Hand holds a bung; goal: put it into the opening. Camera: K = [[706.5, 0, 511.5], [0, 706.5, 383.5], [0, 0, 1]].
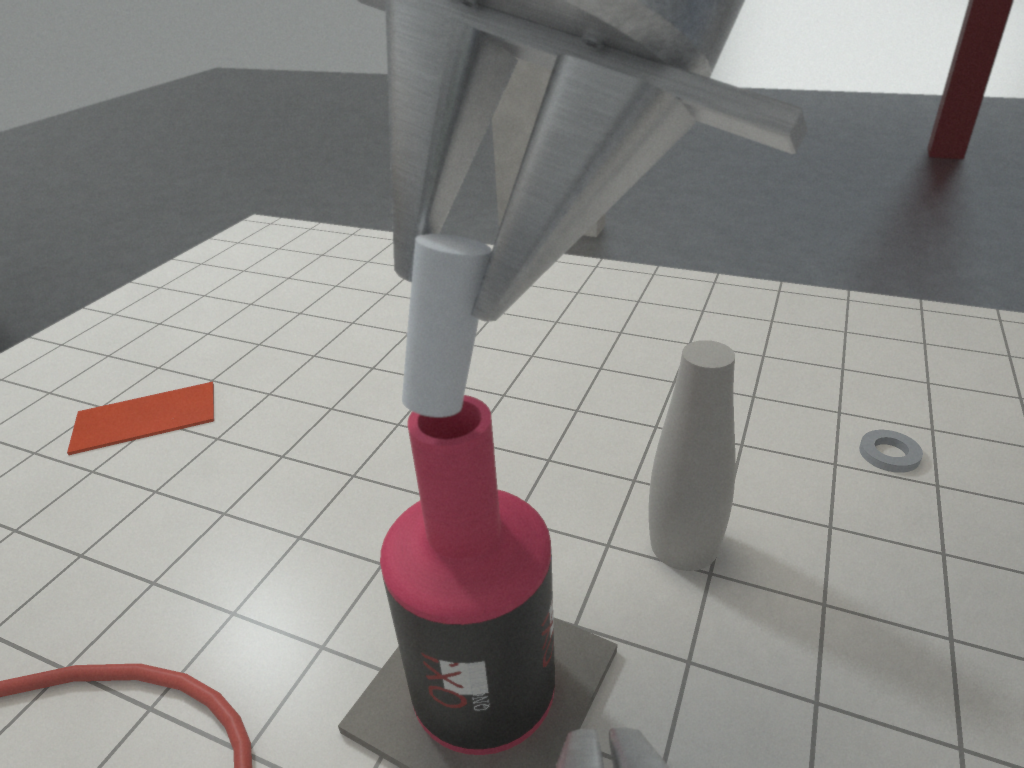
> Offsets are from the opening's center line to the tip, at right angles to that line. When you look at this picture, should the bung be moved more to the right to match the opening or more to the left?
right
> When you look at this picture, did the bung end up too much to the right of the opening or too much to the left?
left
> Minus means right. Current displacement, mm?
4.3 mm
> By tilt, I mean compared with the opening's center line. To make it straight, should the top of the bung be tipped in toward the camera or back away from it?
It should be tipped 9 degrees in toward the camera.
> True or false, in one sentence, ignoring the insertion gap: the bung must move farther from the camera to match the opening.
True, it must move farther from the camera.
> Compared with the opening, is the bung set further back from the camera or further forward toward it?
Further forward
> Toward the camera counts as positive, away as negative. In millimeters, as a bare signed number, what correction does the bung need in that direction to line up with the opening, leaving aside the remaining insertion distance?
-4.2
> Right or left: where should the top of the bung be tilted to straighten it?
left
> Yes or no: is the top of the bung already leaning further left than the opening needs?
no
